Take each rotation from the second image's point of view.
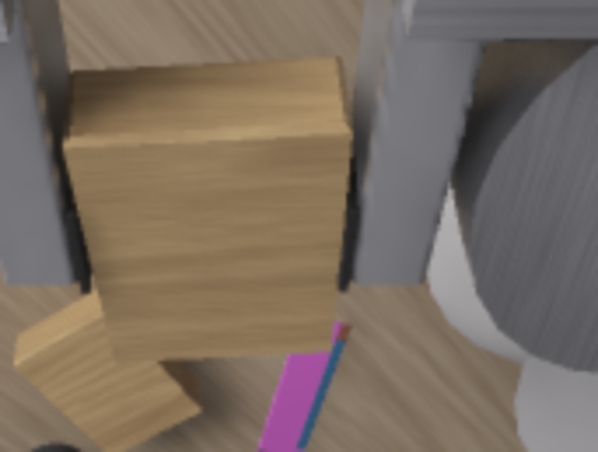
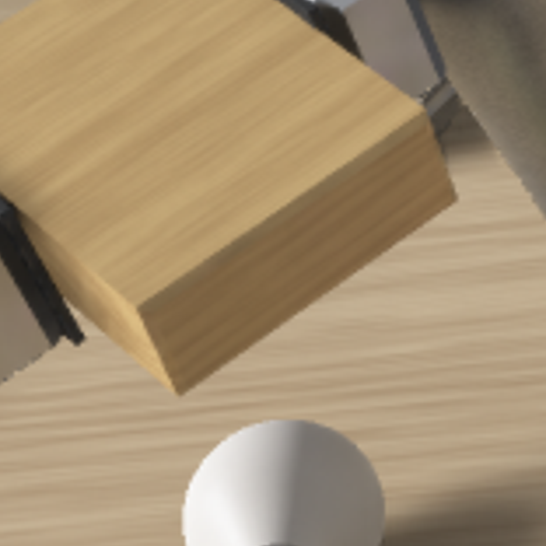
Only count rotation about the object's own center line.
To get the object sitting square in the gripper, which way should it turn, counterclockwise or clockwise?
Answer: counterclockwise
